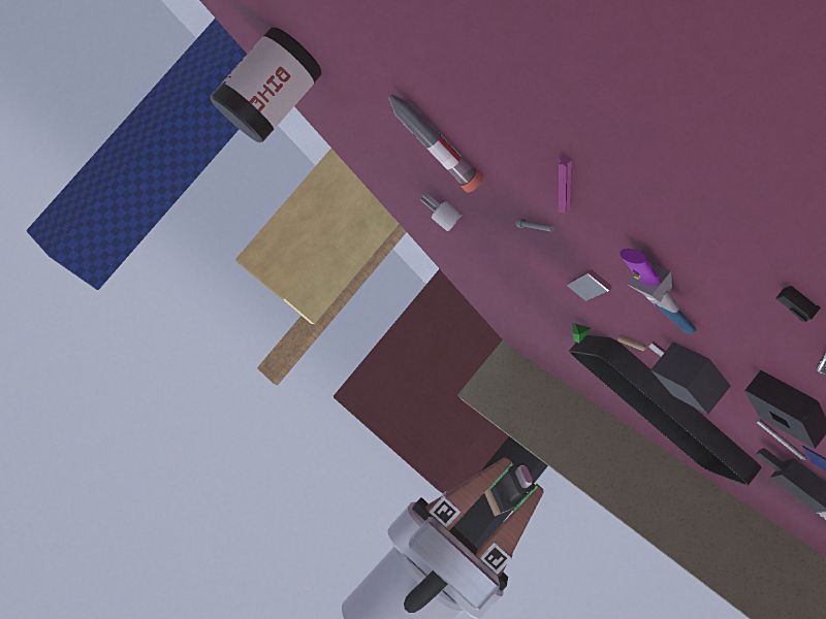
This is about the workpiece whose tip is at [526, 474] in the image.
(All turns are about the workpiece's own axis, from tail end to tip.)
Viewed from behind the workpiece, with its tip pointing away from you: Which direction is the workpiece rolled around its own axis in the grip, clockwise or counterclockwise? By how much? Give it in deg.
Counterclockwise, 27°
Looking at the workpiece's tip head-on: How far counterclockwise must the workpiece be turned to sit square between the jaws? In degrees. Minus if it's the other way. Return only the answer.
27
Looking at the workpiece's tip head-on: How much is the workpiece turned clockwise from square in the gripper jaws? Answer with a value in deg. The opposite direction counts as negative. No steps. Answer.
27
